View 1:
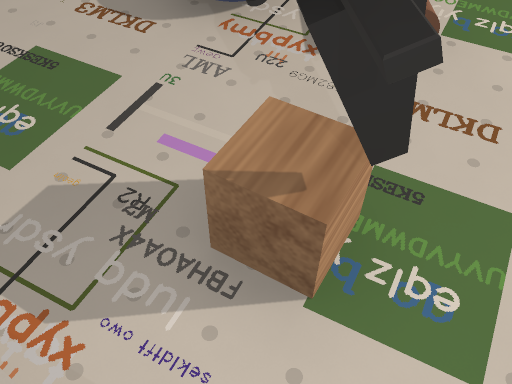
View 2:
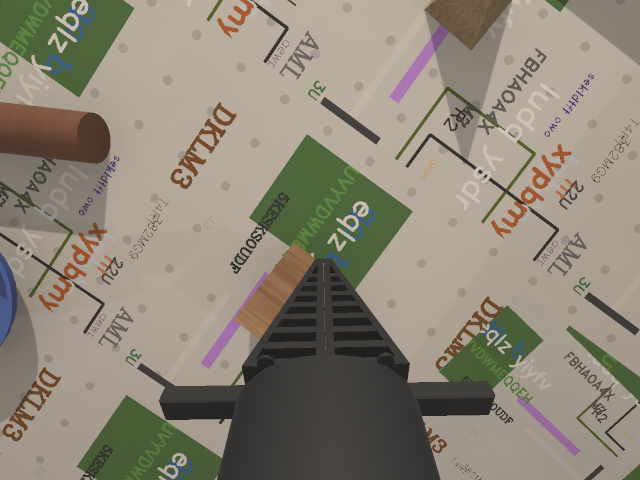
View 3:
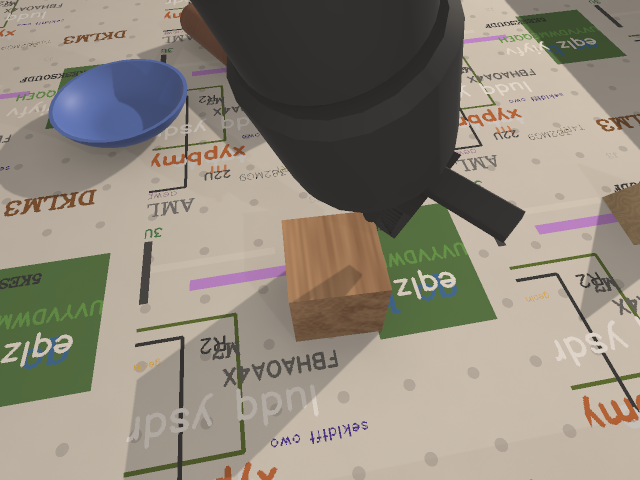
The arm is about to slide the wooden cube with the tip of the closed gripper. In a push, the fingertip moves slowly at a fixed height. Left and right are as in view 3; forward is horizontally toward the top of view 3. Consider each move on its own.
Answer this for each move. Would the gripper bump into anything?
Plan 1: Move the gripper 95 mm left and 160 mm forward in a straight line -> No.
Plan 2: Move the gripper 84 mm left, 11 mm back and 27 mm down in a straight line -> Yes.
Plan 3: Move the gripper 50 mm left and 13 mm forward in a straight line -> No.
